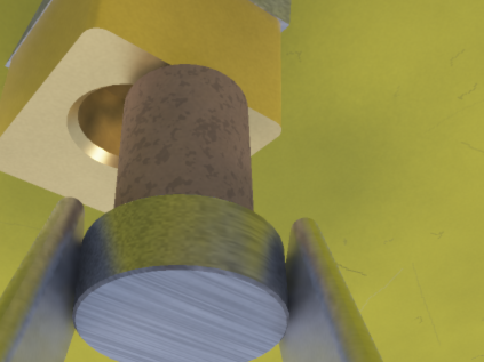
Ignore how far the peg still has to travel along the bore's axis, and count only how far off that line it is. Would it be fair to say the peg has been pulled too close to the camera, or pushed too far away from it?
pulled
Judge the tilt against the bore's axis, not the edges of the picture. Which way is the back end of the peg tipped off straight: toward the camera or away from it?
The back end is tipped toward the camera.
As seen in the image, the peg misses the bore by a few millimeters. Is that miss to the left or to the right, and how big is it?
To the right, 10 mm
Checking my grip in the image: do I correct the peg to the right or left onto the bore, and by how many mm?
Left, 10 mm
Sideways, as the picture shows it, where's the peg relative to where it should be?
Too far right
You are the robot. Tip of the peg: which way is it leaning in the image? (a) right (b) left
b
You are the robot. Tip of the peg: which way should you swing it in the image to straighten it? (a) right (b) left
a
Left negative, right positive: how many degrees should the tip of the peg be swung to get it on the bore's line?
2°
